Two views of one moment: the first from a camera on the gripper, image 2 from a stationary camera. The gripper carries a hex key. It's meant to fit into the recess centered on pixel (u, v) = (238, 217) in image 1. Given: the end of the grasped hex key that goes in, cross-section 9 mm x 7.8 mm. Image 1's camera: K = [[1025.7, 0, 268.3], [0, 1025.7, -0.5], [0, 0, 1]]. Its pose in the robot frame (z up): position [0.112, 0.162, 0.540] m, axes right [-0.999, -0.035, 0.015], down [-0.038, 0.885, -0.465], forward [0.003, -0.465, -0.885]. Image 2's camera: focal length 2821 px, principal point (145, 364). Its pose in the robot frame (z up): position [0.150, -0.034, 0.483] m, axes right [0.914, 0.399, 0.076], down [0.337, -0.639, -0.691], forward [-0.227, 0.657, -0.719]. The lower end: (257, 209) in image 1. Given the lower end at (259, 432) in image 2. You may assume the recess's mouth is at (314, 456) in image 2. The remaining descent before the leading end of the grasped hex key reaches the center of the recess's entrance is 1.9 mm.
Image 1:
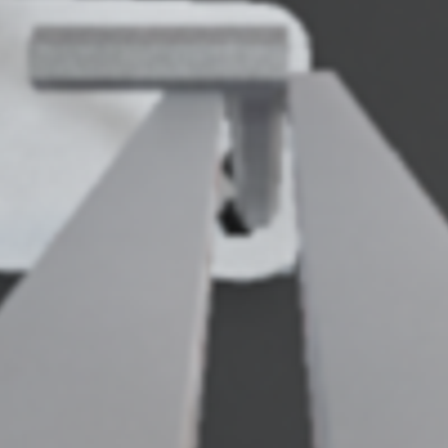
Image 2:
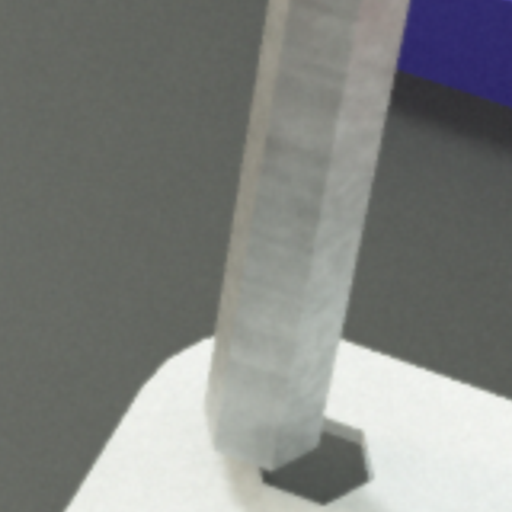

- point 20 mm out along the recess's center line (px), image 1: (236, 188)
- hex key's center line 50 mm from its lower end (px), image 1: (256, 135)
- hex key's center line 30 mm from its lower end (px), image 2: (317, 113)
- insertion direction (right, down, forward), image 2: [-0.08, 0.69, 0.72]
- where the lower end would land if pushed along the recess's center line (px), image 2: (256, 449)
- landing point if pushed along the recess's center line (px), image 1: (257, 212)
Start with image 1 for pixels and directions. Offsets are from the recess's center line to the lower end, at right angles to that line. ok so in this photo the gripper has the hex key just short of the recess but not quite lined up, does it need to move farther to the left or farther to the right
farther to the left
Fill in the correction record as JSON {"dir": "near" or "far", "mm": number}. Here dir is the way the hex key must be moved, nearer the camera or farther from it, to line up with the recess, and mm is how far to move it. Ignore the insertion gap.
{"dir": "near", "mm": 1.1}
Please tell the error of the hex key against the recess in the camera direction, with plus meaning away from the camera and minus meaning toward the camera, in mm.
+1.1 mm
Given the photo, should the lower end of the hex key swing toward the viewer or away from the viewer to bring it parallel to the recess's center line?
toward
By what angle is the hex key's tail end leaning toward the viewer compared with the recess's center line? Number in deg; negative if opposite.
2
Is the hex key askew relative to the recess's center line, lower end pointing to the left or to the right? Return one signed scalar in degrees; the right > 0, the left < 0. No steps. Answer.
1
